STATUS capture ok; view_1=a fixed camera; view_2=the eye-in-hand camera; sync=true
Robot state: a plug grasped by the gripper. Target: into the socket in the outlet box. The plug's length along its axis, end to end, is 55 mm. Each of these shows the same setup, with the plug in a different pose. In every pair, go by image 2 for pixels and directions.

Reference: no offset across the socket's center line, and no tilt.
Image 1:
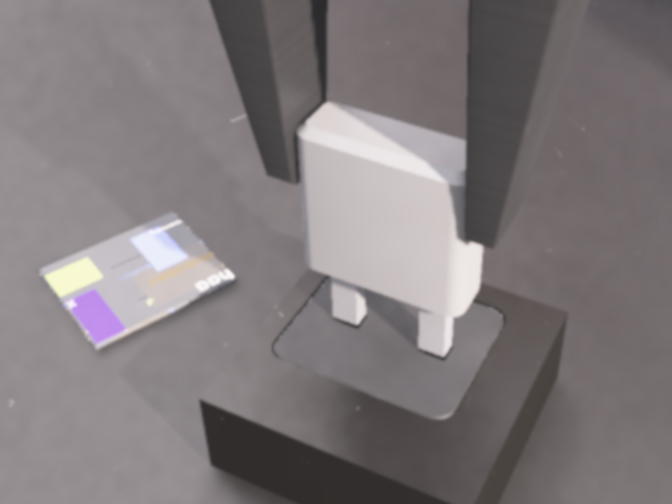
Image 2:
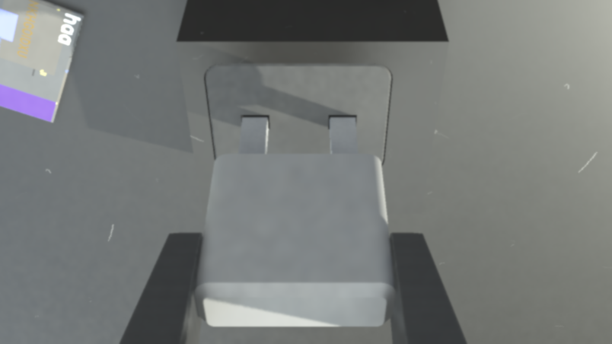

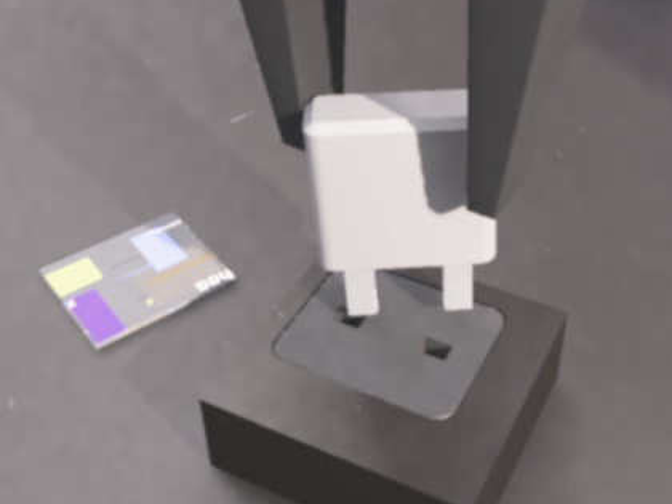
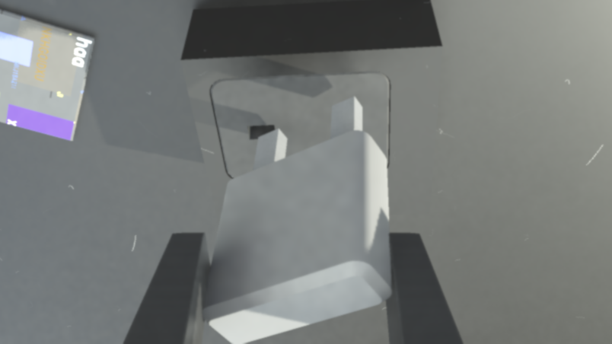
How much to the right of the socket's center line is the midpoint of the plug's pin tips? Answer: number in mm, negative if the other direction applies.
1.5

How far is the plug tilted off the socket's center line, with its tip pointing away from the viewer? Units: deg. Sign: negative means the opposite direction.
-1

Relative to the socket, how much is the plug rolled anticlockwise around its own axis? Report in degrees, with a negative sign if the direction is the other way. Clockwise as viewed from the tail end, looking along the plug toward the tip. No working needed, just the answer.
28

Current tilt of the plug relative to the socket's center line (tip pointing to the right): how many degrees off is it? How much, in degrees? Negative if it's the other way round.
3
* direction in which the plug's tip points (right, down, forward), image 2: [0.06, -0.66, 0.75]

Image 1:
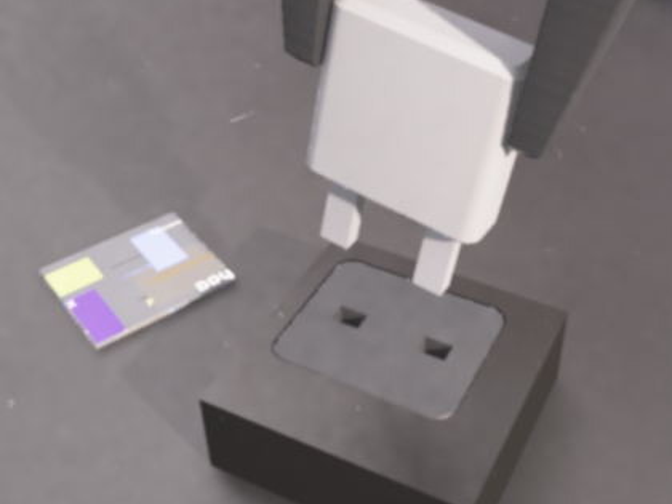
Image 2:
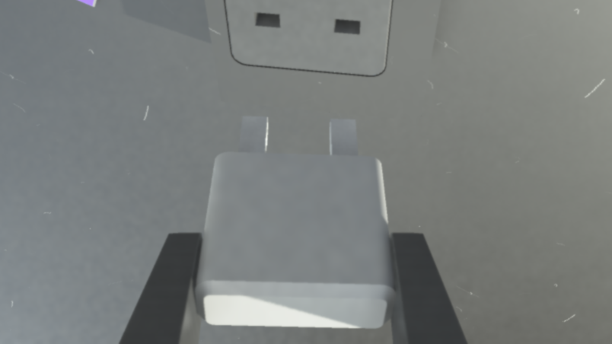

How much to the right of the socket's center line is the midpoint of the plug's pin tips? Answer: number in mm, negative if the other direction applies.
3.3

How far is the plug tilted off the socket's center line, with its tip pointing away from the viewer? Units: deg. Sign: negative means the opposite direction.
9

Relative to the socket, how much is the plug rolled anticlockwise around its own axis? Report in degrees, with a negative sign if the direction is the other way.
-2

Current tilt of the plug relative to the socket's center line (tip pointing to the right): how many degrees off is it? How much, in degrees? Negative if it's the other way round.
-7
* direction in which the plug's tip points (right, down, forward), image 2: [0.00, -0.66, 0.75]

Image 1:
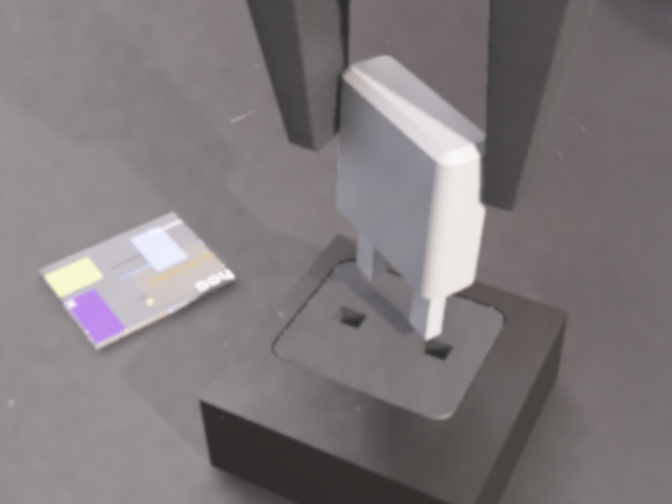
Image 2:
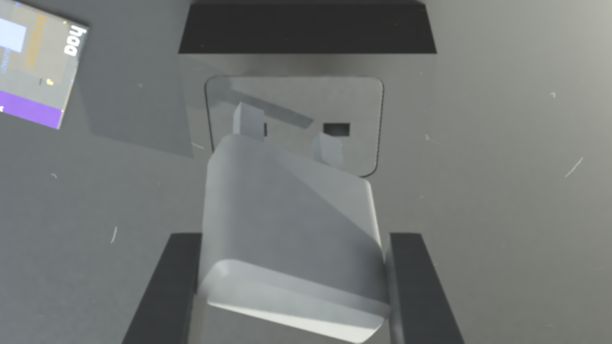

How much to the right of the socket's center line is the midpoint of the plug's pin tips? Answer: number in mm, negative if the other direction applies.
-1.8

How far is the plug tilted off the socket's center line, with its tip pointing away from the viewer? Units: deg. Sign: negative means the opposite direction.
2

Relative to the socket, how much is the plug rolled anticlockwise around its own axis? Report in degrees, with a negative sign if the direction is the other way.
-29

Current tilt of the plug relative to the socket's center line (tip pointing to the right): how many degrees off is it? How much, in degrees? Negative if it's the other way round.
-3
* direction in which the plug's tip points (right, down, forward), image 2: [-0.06, -0.64, 0.77]

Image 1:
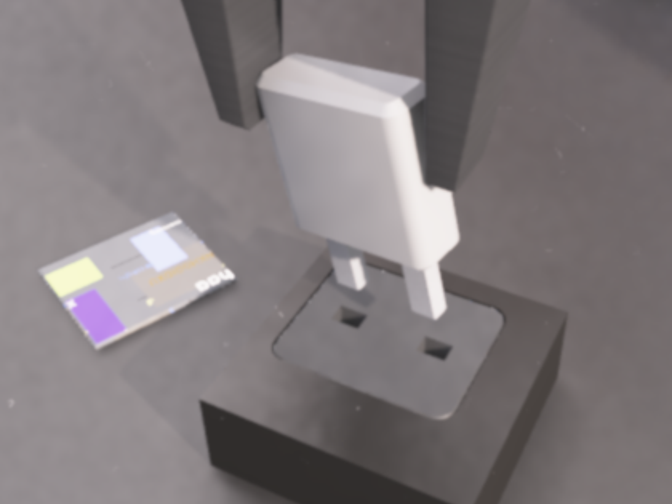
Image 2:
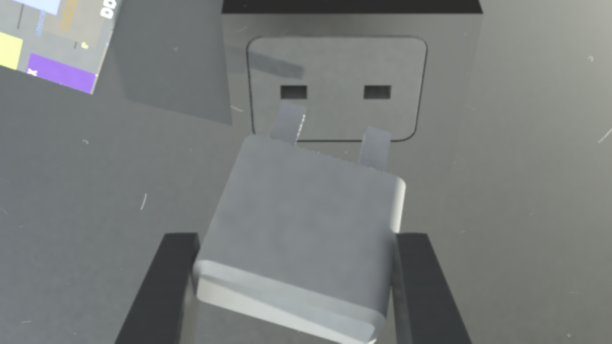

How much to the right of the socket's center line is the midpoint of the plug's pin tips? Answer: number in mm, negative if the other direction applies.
-0.3

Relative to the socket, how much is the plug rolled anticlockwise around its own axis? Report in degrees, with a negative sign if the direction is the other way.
-12

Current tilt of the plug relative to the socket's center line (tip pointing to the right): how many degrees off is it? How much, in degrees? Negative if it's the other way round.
12
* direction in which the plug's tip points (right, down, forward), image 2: [0.21, -0.67, 0.72]
